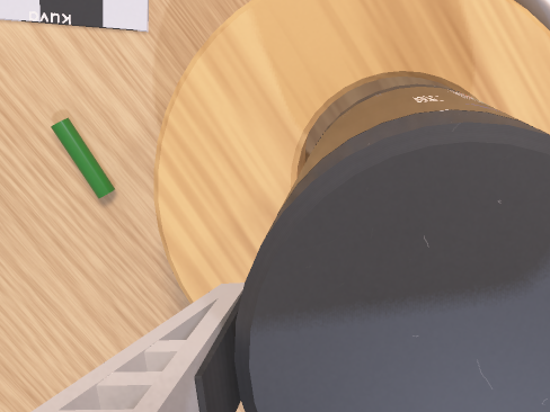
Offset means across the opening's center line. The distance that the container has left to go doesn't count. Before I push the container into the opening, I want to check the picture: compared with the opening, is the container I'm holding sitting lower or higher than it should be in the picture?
higher

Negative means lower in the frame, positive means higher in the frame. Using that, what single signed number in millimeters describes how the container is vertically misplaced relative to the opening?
+6 mm

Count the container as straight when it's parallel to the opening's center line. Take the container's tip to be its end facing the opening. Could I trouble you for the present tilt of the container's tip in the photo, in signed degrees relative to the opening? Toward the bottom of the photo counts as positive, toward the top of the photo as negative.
+2°
